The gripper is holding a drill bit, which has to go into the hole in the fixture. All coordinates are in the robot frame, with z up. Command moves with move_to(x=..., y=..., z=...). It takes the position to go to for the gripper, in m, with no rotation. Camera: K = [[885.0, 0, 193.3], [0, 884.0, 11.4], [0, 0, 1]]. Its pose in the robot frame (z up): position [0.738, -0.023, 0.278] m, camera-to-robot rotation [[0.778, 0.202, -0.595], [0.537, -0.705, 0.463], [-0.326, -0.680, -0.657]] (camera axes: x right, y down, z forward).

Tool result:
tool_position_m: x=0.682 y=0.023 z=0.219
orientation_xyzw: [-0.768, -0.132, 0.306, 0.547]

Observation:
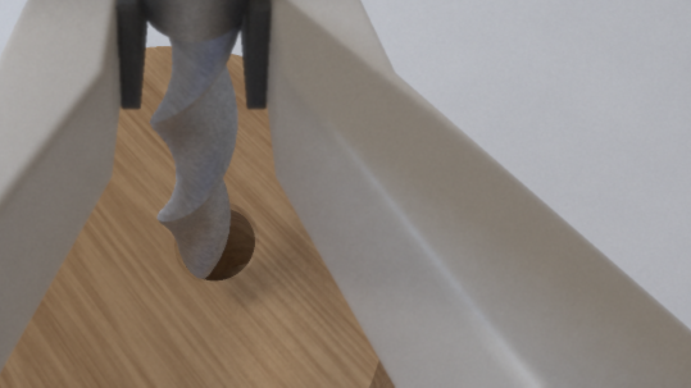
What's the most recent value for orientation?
[-0.768, -0.132, 0.306, 0.547]

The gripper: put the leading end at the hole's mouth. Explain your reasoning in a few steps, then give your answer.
Now at x=0.682 y=0.023 z=0.219
Move by x=-0.006 y=0.007 z=-0.015
x: 0.682 - 0.006 = 0.676
y: 0.023 + 0.007 = 0.030
z: 0.219 - 0.015 = 0.204
Answer: move_to(x=0.676, y=0.030, z=0.204)
